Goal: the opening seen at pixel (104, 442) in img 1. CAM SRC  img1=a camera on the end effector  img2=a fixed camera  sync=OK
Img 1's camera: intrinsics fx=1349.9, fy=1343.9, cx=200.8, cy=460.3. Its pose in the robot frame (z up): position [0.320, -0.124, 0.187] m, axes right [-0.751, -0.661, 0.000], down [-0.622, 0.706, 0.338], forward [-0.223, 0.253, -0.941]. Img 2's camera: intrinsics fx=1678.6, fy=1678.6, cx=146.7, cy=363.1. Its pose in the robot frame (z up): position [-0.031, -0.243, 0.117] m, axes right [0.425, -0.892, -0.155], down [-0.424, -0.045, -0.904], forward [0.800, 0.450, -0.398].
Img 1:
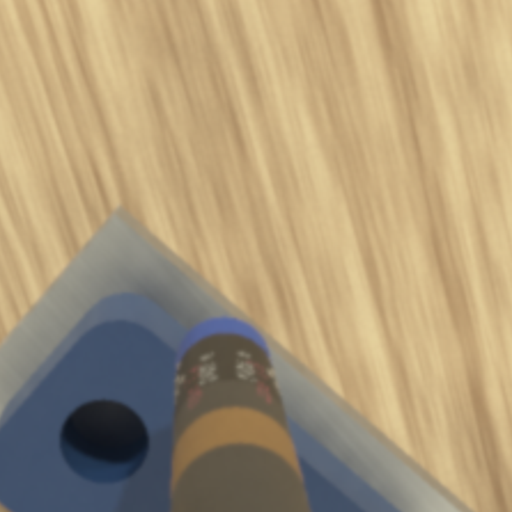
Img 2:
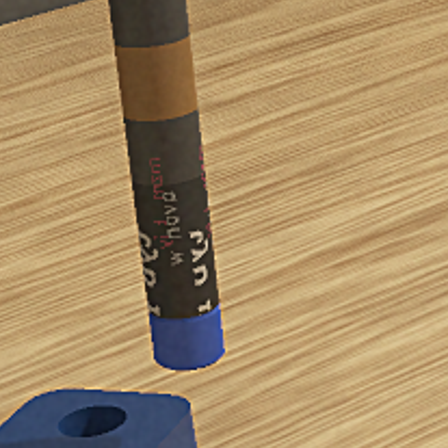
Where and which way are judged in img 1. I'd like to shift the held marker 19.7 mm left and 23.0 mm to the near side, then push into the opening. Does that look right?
No. That move goes the wrong way. Swing the held marker's tail end 2 degrees to the far side, pivoting on its leading end. Shift the held marker 19.7 mm left and 23.0 mm to the far side. Then push it straight in.
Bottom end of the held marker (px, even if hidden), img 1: [223, 362]
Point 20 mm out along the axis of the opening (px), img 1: [96, 479]
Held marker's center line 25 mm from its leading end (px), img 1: [227, 400]
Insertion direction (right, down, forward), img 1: [0.00, -0.34, 0.94]
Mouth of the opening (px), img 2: [92, 421]
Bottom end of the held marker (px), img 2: [189, 357]
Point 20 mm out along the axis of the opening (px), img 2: [77, 345]
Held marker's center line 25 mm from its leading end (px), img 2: [177, 254]
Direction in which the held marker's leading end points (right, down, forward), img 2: [0.12, 0.91, 0.40]
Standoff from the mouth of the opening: 19.4 mm
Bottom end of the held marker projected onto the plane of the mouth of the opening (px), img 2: [202, 434]
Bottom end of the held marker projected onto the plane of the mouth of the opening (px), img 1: [221, 333]

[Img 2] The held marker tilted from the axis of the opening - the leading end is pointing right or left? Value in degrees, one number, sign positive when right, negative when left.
-2

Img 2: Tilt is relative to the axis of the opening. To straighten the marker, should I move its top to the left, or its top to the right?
Top to the left
